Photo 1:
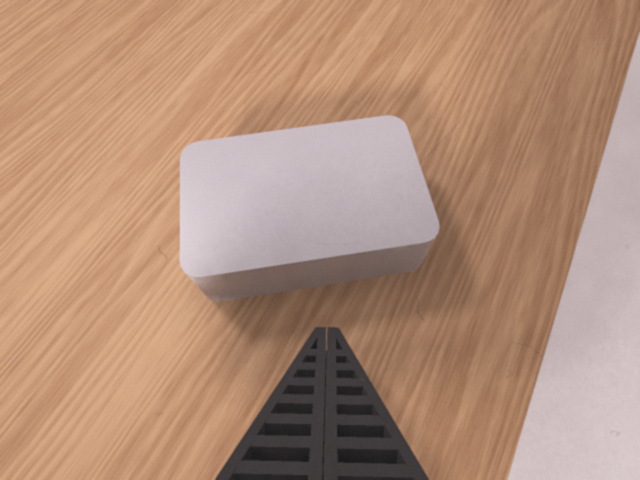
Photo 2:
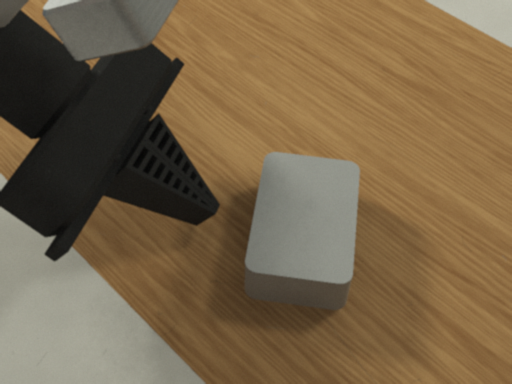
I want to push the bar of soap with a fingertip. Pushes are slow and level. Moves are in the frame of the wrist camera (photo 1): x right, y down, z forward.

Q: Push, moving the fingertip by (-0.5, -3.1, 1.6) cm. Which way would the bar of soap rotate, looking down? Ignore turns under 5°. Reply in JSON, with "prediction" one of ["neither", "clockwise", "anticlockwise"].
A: {"prediction": "neither"}

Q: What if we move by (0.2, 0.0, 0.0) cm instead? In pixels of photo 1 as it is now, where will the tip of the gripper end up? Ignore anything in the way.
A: (332, 351)

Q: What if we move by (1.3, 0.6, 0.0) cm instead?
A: (373, 372)

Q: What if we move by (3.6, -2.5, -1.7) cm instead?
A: (476, 269)
